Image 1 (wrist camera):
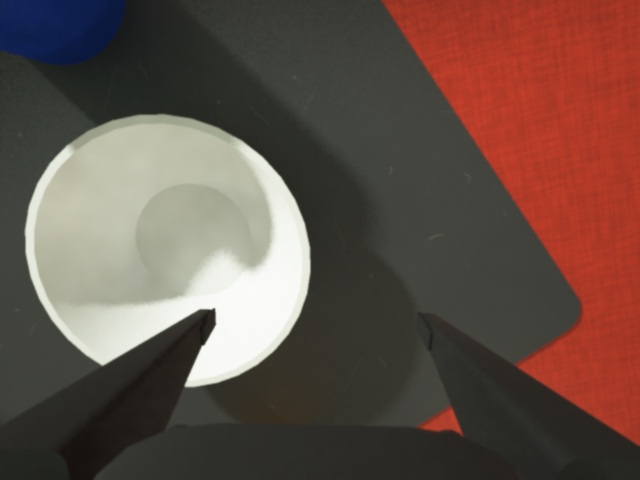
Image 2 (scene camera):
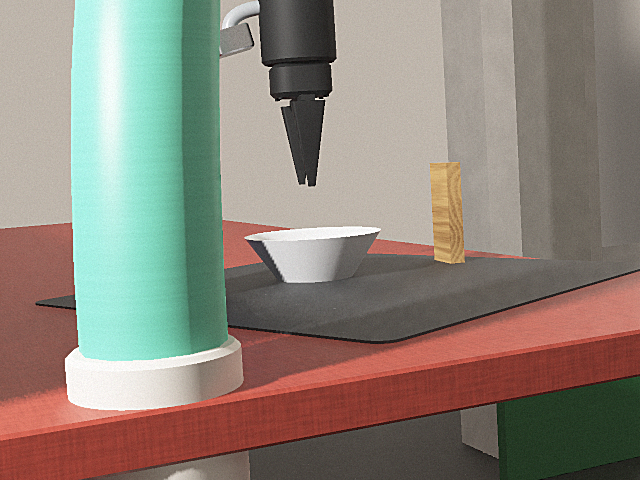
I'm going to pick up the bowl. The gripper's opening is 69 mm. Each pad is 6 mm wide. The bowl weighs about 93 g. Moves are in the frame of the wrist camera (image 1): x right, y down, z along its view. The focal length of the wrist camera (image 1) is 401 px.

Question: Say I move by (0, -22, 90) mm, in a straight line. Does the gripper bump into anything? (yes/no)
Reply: yes

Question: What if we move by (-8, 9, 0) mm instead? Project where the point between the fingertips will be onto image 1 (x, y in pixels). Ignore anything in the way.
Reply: (294, 343)

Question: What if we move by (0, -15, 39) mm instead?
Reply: (317, 267)
